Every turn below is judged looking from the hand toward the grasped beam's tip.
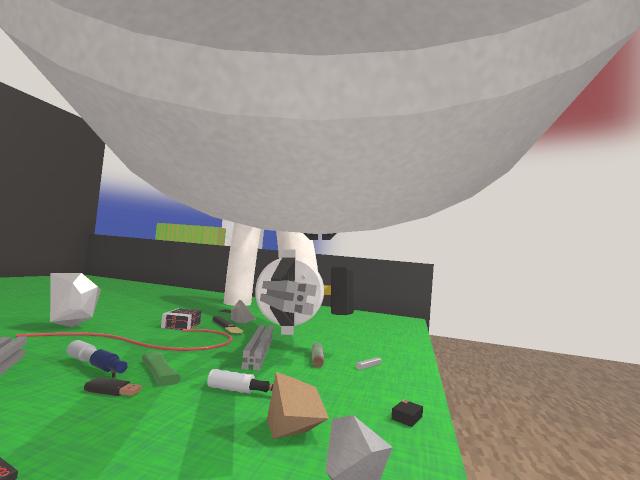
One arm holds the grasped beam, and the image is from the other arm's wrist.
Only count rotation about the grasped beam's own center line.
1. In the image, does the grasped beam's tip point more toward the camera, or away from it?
toward
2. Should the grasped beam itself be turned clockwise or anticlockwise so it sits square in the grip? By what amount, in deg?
clockwise, 9°
